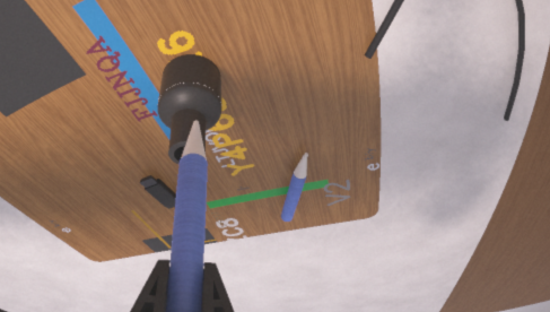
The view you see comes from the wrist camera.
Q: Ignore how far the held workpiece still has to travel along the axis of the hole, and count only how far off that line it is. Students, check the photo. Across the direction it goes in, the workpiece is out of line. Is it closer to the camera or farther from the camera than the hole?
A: Closer

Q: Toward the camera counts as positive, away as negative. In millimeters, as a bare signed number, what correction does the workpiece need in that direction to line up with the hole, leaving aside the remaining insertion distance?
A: -28

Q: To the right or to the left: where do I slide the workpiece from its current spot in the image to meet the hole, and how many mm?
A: To the left, 4 mm
